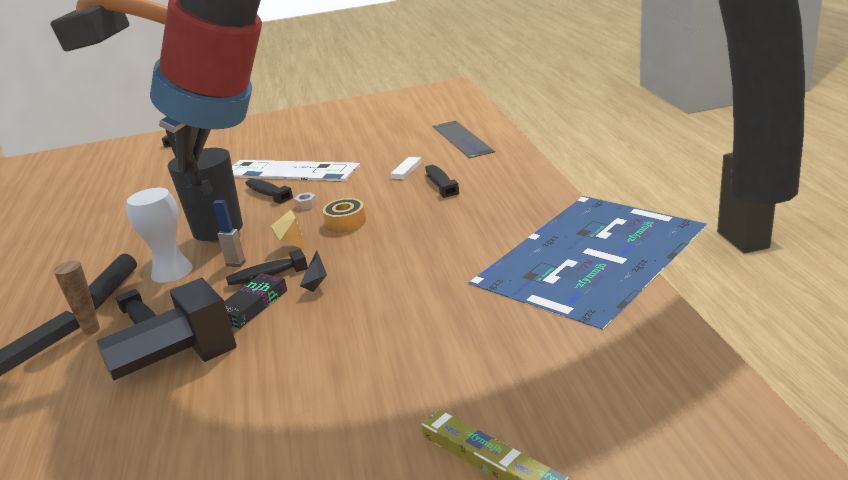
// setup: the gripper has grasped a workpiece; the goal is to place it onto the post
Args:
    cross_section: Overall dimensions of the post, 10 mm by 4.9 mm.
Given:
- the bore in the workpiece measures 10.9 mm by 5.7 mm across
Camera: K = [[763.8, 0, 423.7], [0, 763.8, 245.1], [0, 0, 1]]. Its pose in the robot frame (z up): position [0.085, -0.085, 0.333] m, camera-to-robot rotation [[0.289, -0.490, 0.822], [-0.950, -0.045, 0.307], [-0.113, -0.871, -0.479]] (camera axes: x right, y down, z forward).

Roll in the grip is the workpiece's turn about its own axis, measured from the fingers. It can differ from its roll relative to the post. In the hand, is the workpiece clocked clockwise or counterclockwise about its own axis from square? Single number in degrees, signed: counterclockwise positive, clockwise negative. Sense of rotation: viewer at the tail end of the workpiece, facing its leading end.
-6.3
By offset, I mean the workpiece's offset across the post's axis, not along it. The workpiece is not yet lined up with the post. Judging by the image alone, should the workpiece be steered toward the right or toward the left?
Toward the right
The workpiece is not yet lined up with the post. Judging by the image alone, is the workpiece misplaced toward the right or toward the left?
Toward the left
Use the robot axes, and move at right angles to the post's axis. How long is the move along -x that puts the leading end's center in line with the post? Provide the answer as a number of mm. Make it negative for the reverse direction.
+1
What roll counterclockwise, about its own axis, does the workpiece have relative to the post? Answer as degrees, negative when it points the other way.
-6.3
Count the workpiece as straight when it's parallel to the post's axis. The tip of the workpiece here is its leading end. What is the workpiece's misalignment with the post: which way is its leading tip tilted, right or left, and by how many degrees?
Right, 8.0 degrees
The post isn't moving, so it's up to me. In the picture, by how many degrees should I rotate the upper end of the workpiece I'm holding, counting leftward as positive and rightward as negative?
-8.0°
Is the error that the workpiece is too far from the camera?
Yes
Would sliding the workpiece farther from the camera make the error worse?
Yes
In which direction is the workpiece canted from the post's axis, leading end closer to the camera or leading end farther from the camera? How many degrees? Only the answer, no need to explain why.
closer, 6.5°
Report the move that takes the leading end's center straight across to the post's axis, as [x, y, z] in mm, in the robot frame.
[-0.5, -16.5, 0.0]
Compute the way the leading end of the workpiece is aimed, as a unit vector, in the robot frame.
[-0.01, -0.18, -0.98]
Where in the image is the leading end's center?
(201, 194)
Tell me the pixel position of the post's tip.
(219, 200)
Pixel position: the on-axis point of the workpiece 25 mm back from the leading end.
(190, 168)
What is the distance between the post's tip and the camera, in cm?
69.9 cm
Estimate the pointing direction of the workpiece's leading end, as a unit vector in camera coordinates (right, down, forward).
[0.28, 0.87, 0.41]
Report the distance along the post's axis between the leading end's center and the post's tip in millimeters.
5 mm
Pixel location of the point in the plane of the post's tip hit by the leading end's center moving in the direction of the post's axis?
(203, 200)
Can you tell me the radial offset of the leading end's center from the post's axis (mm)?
17 mm
